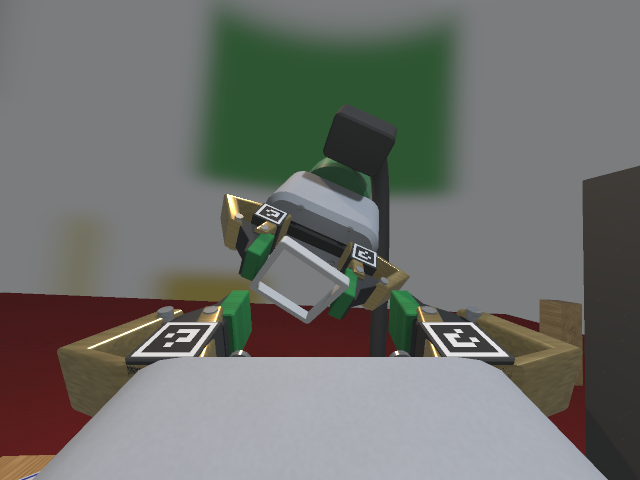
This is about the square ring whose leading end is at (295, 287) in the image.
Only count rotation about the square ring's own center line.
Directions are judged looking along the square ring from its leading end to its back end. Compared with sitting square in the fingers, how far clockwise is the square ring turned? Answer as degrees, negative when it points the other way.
13

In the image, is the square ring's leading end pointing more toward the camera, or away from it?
toward

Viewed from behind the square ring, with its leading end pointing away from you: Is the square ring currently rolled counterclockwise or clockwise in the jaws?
counterclockwise

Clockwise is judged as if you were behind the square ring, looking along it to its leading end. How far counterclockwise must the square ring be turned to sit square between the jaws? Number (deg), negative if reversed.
-13
